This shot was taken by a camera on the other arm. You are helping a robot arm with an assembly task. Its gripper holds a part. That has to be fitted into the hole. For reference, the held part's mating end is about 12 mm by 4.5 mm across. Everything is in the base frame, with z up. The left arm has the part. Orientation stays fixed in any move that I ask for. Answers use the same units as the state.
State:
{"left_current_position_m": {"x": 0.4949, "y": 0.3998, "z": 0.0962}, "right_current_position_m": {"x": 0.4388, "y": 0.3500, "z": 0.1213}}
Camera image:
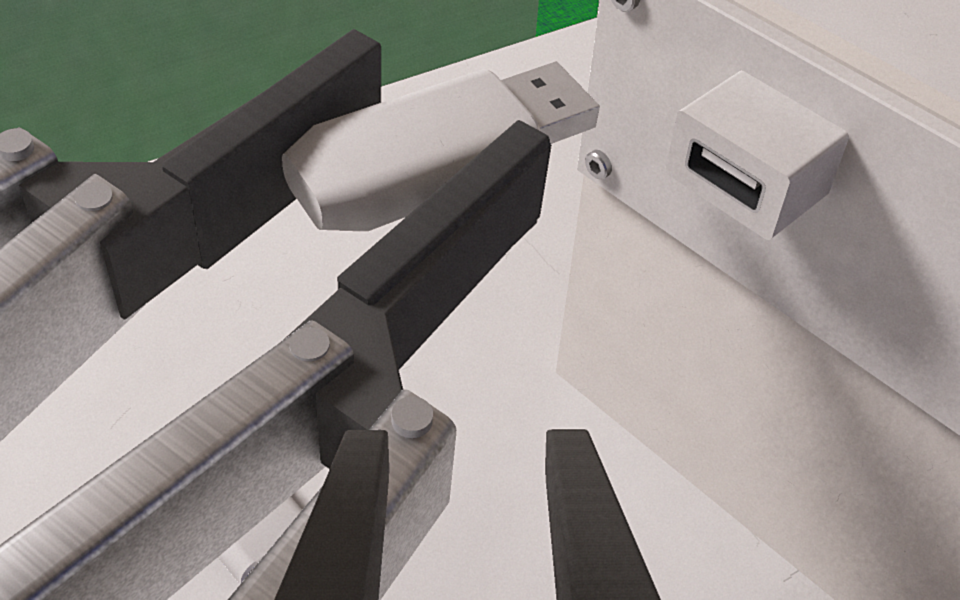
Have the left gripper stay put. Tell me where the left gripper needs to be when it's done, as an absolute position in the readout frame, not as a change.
{"x": 0.4949, "y": 0.3998, "z": 0.0962}
